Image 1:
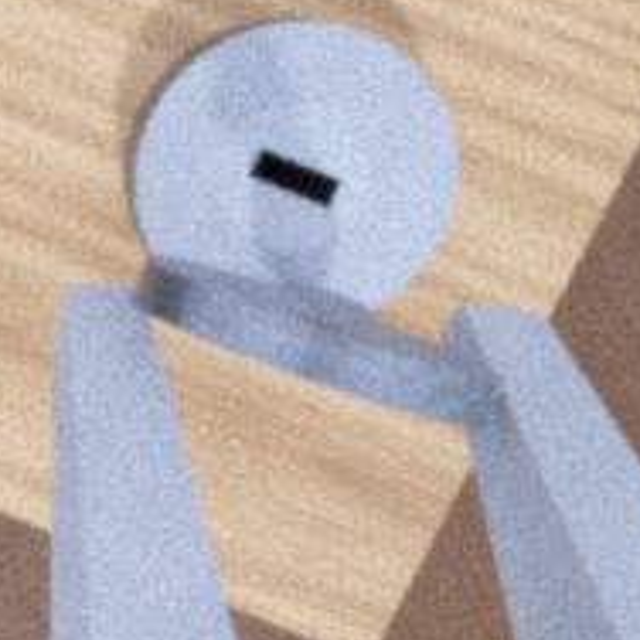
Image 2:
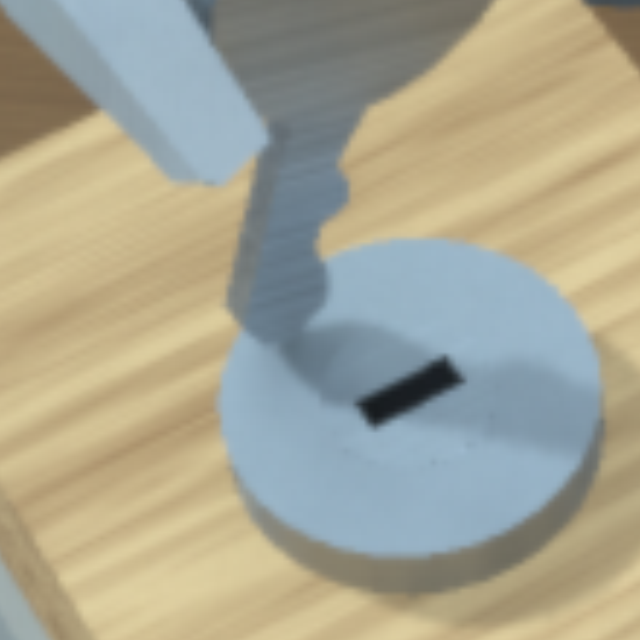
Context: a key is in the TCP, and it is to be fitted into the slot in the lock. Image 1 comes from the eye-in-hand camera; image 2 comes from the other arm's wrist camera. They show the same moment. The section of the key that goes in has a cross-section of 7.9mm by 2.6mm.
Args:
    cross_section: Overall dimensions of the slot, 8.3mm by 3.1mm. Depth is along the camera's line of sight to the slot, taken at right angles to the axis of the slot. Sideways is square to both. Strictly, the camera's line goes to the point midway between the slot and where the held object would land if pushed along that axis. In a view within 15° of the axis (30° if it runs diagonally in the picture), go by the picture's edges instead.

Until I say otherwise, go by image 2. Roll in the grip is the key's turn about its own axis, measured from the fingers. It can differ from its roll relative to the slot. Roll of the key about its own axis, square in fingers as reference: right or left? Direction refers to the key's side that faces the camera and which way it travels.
left

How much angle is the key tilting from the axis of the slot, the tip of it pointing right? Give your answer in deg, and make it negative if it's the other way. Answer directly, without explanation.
-19
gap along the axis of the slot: 1.6 mm

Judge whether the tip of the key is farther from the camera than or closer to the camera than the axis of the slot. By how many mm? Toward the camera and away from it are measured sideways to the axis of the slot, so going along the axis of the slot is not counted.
farther, 6.9 mm
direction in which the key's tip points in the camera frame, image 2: [-0.27, 0.57, 0.77]

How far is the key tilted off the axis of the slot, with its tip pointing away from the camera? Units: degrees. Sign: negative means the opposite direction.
-7

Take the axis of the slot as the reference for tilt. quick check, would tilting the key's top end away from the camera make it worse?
yes
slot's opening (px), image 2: (409, 392)
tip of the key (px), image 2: (268, 331)
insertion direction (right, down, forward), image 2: [0.02, 0.43, 0.90]
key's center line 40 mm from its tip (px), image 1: (309, 340)
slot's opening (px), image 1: (295, 178)
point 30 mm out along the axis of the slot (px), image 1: (413, 234)
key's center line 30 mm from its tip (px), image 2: (344, 23)
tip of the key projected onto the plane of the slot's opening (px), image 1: (316, 299)
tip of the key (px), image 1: (321, 302)
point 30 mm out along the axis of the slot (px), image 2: (368, 137)
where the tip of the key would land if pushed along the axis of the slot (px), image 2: (271, 343)
